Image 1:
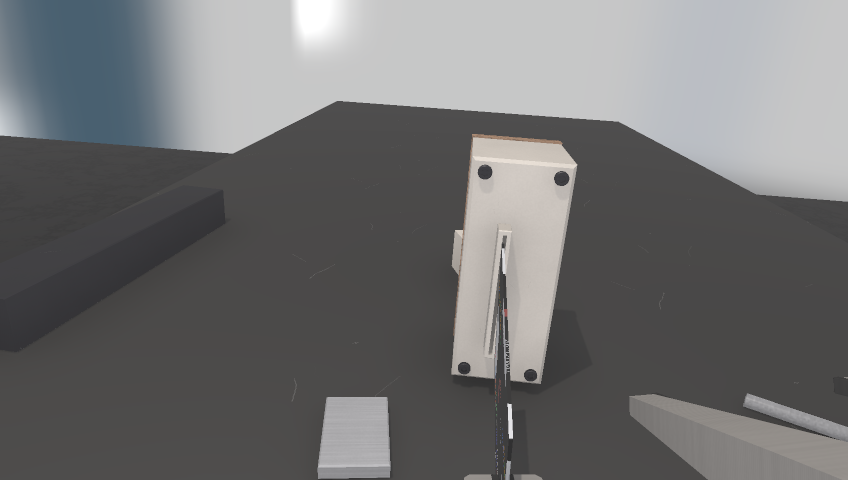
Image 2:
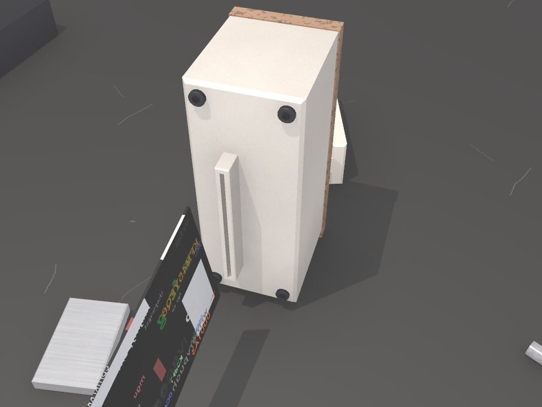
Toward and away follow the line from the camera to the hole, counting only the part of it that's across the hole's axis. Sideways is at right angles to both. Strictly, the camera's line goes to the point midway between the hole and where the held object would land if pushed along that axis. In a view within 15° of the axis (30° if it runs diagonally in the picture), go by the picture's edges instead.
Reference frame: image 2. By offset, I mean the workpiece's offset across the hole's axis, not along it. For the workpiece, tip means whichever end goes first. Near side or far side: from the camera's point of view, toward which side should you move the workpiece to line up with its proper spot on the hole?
Far side

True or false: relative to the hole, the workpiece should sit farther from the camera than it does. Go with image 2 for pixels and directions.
True

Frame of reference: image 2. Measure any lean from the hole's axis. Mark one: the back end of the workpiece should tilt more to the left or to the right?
left

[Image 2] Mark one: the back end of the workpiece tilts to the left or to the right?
right

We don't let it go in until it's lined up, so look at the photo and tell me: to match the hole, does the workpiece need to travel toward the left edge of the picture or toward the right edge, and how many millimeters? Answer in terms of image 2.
Toward the right edge, 2.4 mm

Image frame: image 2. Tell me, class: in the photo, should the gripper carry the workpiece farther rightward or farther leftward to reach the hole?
It should carry it farther rightward.

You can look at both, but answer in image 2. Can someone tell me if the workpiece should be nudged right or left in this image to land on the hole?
It should be nudged right.

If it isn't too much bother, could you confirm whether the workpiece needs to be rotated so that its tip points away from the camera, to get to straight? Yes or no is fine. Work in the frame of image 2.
Yes

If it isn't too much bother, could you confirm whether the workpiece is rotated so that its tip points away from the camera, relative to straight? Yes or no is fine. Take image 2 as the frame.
No

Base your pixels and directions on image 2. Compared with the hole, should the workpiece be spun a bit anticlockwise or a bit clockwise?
clockwise
